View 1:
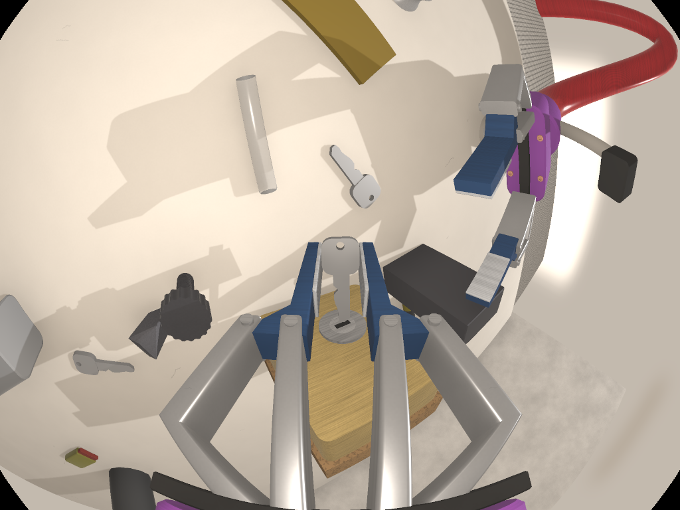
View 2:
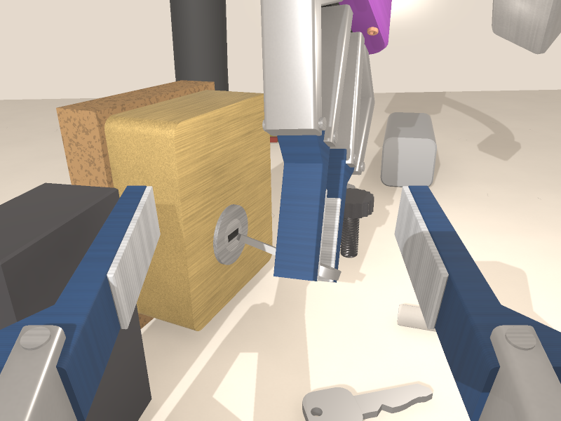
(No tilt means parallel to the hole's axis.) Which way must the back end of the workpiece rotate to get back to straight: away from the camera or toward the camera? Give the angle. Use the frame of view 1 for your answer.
Toward the camera, 9°
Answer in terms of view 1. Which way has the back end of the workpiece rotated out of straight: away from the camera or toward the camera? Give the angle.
Away from the camera, 9°
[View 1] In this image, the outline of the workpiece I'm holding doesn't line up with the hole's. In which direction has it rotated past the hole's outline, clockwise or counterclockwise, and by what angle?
Clockwise, 31°.
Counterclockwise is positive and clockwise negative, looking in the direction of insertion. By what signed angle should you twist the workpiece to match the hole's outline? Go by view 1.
+31°
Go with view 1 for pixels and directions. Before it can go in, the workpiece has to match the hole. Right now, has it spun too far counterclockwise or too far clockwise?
clockwise
